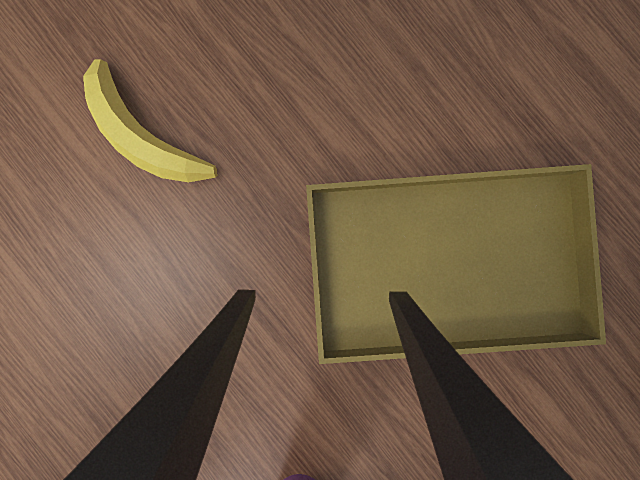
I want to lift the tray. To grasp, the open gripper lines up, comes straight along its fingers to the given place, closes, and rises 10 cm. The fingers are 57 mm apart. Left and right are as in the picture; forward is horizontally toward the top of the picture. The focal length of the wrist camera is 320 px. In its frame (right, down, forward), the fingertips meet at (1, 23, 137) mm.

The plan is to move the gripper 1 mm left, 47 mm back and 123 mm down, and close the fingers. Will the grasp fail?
No
